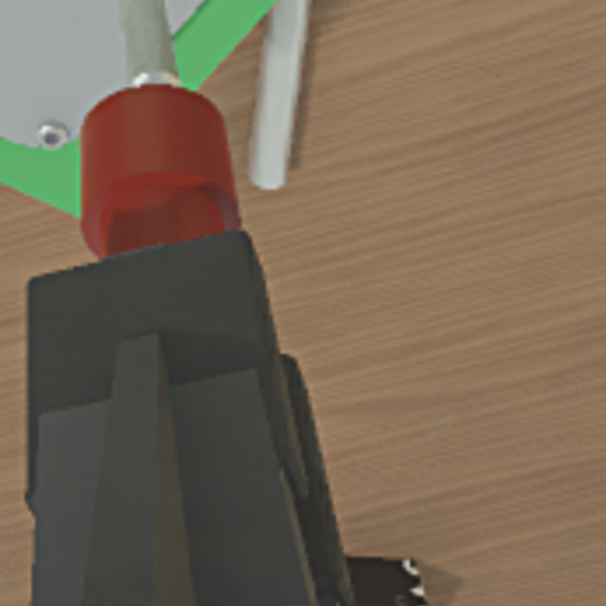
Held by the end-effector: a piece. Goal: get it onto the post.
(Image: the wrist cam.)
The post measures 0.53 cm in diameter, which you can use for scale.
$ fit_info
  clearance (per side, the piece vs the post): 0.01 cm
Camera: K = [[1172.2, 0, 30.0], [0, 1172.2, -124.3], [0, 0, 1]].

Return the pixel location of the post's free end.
(155, 95)

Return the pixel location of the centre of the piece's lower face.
(152, 134)

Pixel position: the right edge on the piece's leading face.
(226, 127)

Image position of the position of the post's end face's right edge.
(176, 92)

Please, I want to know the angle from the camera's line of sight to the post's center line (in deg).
41.2°

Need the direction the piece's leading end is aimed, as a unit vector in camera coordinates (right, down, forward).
[0.02, -0.56, 0.83]

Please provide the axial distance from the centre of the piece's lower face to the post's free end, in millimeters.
7.7 mm

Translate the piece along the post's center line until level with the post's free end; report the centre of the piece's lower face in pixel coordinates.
(144, 82)

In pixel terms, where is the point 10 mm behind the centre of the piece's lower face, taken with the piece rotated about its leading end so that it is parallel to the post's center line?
(165, 213)

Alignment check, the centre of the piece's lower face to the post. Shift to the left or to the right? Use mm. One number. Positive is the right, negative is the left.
0.9

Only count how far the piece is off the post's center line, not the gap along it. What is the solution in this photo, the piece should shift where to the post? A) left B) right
B

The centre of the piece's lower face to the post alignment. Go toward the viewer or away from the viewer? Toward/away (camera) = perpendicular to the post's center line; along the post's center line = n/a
Away

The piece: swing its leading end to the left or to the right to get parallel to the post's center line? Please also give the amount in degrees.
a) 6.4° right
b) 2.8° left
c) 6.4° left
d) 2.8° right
b

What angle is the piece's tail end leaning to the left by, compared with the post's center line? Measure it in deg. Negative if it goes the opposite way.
2.8

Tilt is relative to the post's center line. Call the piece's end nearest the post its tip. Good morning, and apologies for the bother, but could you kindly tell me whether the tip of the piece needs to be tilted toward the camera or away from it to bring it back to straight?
Away
